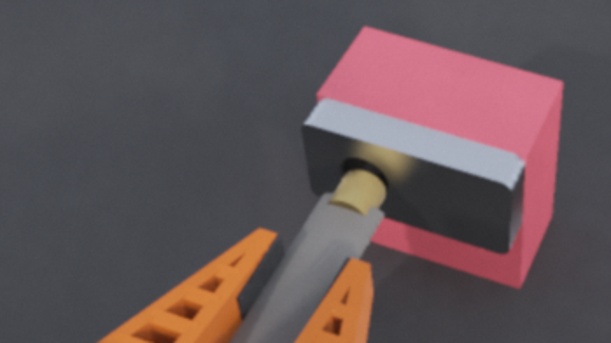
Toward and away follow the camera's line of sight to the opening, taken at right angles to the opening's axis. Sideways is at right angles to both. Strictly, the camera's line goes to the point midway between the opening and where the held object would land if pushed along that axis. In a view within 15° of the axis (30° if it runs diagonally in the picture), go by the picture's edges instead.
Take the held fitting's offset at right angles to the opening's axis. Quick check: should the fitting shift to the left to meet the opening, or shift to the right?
It should shift to the left.

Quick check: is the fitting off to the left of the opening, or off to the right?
It's off to the right.
